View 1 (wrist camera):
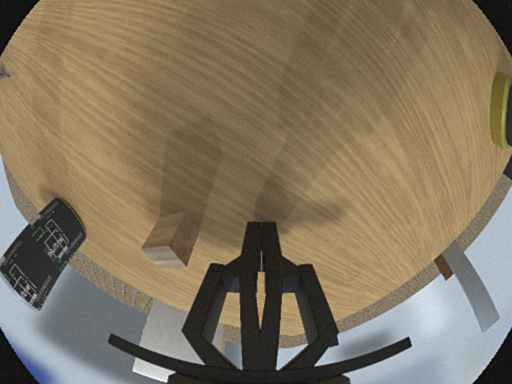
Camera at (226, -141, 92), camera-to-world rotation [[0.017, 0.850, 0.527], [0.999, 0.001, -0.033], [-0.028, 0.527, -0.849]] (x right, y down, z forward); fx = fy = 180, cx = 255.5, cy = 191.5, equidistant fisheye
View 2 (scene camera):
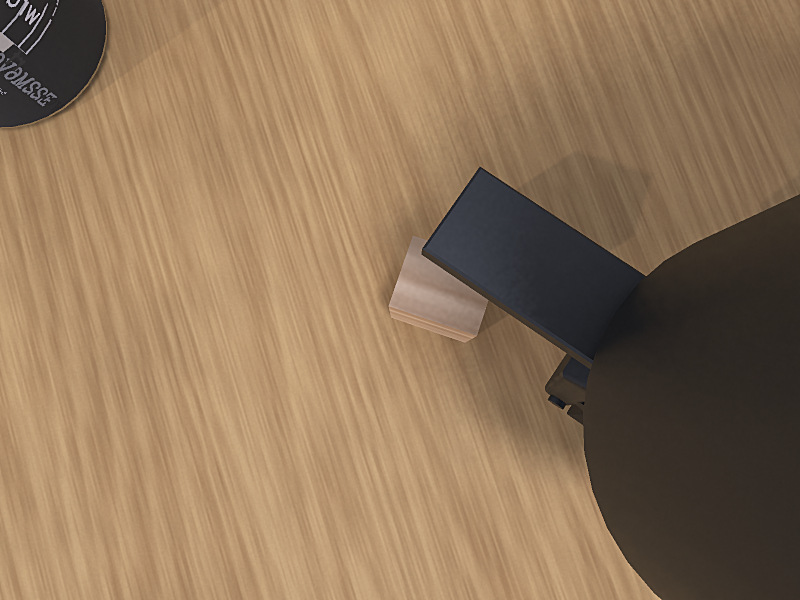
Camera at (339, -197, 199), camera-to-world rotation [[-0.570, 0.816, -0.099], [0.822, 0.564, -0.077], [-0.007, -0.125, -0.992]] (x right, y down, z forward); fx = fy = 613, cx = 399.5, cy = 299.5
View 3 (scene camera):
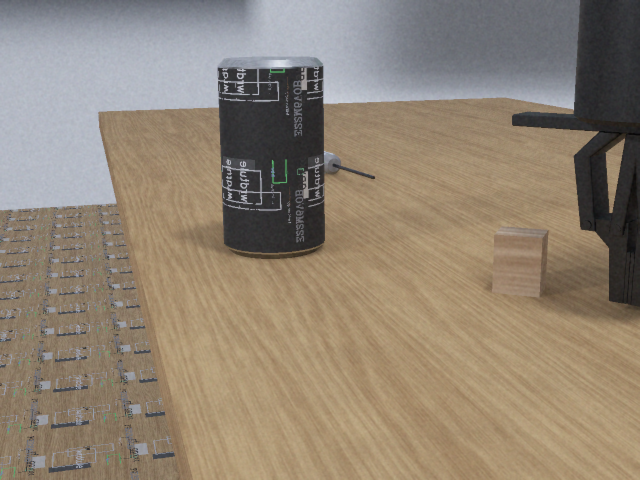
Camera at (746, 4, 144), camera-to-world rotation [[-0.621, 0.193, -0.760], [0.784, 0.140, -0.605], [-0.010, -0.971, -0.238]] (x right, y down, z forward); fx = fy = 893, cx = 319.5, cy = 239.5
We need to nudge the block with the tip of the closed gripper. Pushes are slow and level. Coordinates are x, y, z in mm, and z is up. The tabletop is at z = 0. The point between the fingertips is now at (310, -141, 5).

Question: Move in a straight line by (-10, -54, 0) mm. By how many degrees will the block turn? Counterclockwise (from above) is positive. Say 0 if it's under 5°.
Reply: 17

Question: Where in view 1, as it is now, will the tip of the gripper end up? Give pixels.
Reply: (181, 218)

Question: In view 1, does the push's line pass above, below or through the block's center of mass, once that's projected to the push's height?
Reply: Above it
